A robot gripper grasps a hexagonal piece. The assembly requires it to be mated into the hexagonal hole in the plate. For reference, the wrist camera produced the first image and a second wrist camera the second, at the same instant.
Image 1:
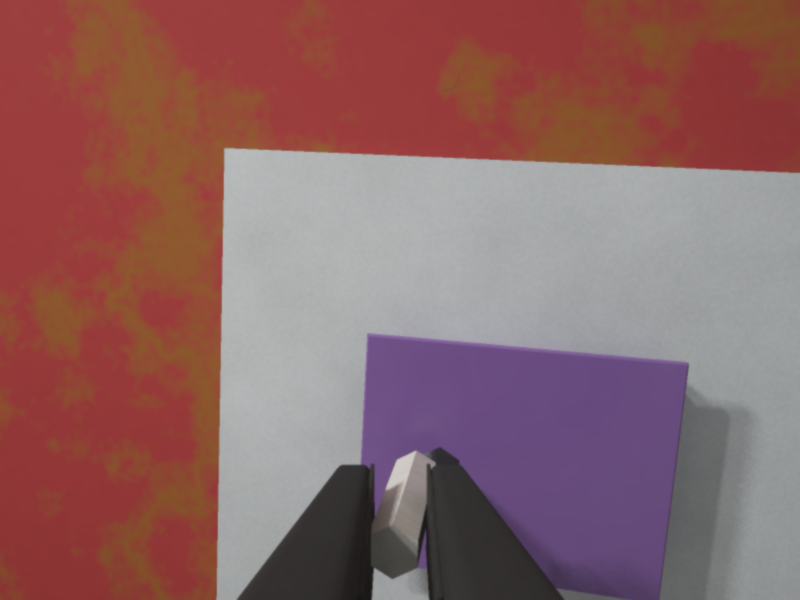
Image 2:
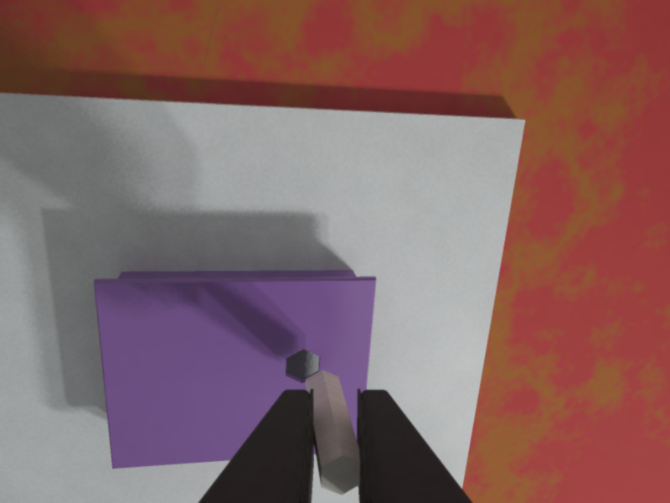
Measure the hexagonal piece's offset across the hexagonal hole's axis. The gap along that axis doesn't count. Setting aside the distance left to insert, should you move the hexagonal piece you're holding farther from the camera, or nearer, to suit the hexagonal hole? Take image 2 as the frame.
Nearer

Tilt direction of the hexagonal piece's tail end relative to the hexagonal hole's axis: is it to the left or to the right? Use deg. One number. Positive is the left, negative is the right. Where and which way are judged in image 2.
1

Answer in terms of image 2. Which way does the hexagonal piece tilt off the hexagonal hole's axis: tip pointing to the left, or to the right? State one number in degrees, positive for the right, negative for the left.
1

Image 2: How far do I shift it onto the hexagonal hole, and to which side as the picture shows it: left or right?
3.5 mm to the left

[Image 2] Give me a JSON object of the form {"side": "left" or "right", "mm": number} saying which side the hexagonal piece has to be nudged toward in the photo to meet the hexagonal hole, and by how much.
{"side": "left", "mm": 3.5}

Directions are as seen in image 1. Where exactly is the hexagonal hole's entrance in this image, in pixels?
[438, 469]

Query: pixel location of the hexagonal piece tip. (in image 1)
[416, 471]

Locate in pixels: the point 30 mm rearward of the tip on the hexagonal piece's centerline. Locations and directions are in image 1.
[392, 551]

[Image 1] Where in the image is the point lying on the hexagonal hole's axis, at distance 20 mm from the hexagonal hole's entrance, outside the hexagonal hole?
[426, 512]

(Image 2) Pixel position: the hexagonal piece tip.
[322, 386]

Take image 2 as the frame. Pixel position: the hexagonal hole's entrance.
[302, 366]

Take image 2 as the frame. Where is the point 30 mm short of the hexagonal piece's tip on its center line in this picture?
[341, 475]

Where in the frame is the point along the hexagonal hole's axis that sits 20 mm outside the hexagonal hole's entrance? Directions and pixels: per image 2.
[313, 415]

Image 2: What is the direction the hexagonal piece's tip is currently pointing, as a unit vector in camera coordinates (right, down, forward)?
[-0.15, -0.31, 0.94]

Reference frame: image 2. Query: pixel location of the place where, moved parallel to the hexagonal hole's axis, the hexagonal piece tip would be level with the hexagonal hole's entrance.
[318, 371]

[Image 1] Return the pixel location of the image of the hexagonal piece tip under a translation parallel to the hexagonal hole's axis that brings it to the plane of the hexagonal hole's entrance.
[420, 459]
